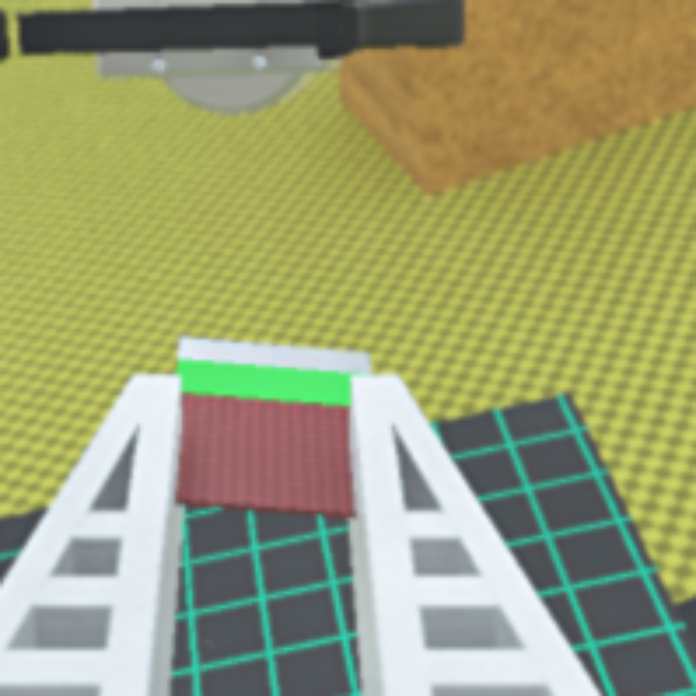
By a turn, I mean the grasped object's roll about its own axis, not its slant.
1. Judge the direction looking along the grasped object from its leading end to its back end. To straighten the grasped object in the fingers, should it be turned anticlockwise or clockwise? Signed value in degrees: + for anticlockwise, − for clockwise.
-6

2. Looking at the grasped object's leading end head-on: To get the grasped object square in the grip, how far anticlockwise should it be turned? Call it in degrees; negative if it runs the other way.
-6

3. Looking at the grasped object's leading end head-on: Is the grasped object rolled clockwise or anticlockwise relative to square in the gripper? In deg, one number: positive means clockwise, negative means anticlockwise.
-6
